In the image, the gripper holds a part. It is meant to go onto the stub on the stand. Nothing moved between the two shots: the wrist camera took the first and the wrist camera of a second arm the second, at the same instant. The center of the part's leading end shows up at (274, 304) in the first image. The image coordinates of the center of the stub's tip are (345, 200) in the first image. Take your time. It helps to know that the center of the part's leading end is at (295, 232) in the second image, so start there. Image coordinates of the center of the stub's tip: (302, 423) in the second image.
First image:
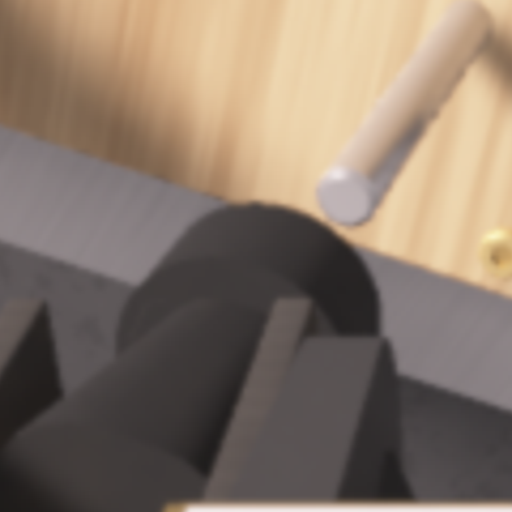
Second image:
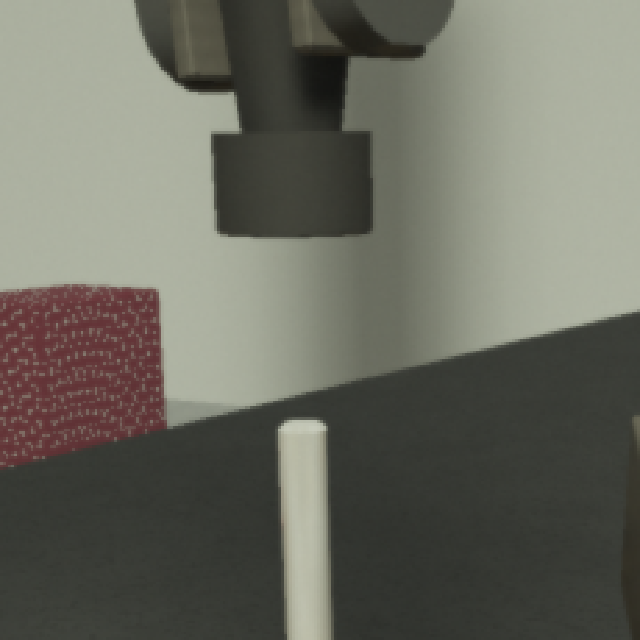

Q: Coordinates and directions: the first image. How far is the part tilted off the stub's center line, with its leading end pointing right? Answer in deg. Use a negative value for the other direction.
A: -0.1
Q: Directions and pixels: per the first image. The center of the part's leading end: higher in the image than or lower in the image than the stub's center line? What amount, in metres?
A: 0.0000 m
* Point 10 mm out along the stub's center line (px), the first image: (310, 251)
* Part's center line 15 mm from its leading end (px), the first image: (205, 403)
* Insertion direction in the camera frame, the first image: [0.11, -0.50, 0.86]
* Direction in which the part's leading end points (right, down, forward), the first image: [0.11, -0.49, 0.86]
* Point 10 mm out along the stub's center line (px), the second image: (299, 325)
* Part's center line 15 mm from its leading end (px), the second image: (289, 75)
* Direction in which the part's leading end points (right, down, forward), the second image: [0.00, 0.96, 0.27]
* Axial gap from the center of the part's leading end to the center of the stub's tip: 0.0193 m
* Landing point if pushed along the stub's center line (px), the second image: (301, 423)
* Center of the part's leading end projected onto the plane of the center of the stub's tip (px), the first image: (346, 200)
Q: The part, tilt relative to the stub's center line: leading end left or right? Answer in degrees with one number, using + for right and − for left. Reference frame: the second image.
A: 0.2
